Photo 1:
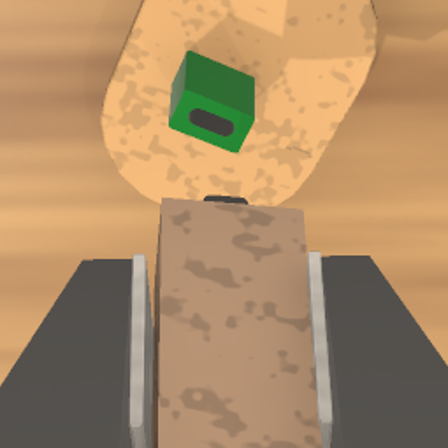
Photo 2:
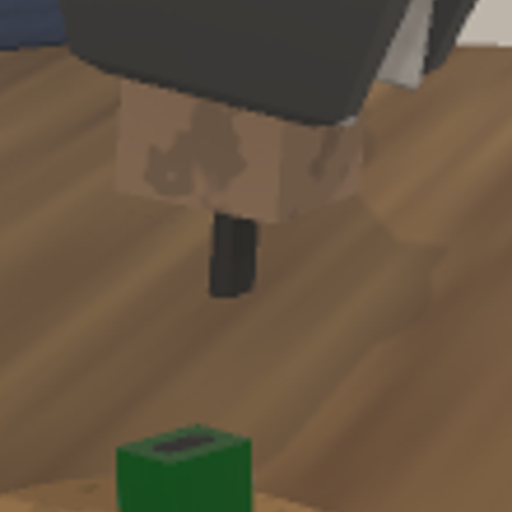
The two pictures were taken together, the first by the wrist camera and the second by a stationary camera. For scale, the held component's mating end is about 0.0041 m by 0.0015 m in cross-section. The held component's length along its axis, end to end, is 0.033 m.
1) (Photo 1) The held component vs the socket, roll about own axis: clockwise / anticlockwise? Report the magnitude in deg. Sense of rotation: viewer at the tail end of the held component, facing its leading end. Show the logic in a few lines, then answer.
Across its leading end, its midline runs from [202, 200] to [248, 204]
Matched to the socket, that would run from [204, 195] to [246, 209]
So it's rolled about 17° anticlockwise
Answer: 17° anticlockwise
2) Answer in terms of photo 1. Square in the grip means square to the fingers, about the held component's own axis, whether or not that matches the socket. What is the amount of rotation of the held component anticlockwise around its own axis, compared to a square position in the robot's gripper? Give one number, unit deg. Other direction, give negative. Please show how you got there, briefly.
Across its leading end, its midline runs from [202, 200] to [248, 204]
Square in the fingers, that would run from [202, 202] to [248, 201]
So it's rolled about 7° clockwise
Answer: -7
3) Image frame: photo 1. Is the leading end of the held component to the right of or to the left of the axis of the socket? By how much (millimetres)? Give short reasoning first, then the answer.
Leading end at [225, 202], socket at [211, 122]
Gap along the axis ≈ 8.3 mm
Pushed straight in, it lands at [227, 146]
Its miss has a component of 16.2 px to the right
Scale that way ≈ 11.15 px/mm
Offset = 16.2 / 11.15 = 1.5 mm
Answer: 1.5 mm right
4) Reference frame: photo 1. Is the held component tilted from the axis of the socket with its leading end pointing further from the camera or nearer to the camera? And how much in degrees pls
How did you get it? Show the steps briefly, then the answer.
If it were straight, the held component would be seen about 36° from end-on
It's seen about 41° from end-on
Its tail end leans 41 - 36 = 5° further from the camera, so its leading end points nearer to the camera
Answer: 5° nearer
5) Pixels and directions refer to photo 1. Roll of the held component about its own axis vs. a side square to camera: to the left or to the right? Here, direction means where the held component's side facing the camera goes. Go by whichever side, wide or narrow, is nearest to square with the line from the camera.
Right
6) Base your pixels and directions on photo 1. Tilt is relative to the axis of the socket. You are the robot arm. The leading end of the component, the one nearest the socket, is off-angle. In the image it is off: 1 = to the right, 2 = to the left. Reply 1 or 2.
2
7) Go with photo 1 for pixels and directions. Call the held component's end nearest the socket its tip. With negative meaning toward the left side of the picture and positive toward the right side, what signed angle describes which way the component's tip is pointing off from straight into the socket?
-2°
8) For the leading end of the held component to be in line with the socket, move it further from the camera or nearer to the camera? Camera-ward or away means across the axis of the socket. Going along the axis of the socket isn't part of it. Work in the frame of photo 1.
Nearer
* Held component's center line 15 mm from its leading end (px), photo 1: [229, 328]
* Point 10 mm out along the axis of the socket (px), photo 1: [208, 189]
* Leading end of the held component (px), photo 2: [231, 291]
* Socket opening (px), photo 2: [183, 443]
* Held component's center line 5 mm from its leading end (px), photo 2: [237, 202]
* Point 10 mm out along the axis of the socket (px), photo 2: [179, 263]
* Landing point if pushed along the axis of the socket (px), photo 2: [234, 442]
